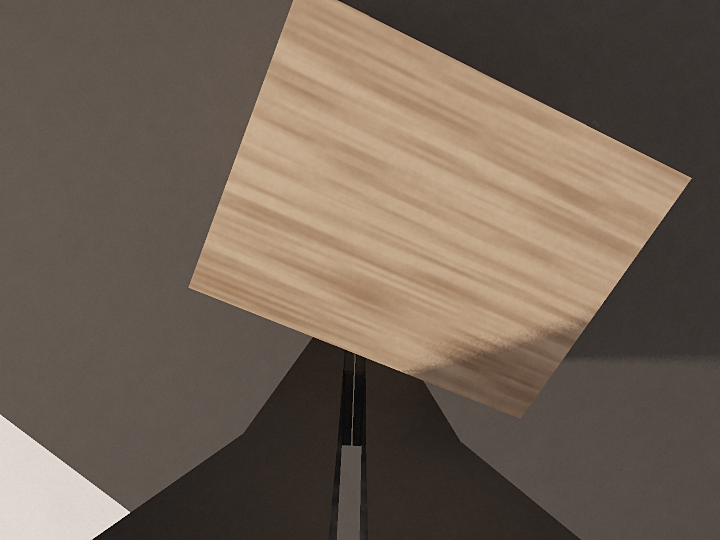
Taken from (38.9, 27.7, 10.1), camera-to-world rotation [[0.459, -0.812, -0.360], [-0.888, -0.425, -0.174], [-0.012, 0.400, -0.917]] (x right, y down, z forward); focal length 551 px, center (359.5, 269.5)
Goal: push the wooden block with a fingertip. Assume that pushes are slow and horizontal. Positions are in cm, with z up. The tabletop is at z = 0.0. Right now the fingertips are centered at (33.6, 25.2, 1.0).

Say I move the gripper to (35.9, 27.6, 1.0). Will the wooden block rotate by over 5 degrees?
Yes.

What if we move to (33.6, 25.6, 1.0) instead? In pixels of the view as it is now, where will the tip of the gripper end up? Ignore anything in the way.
(332, 351)
